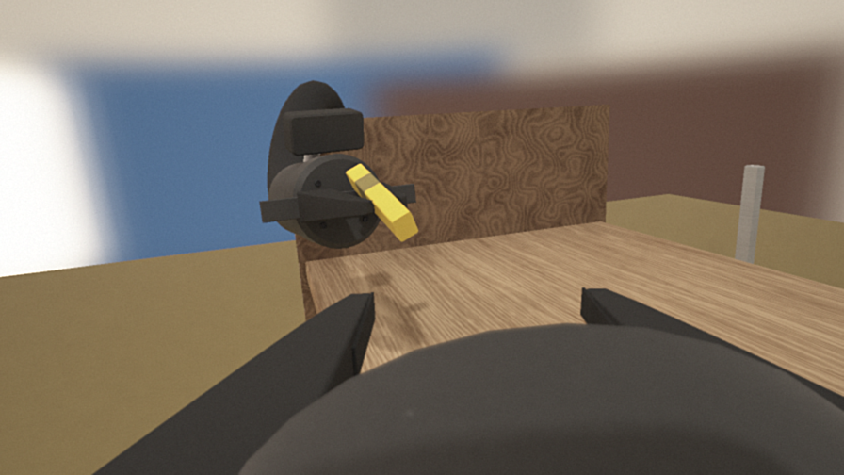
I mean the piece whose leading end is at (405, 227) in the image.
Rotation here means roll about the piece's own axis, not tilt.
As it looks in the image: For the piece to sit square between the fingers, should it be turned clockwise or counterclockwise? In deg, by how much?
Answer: Clockwise, 26°
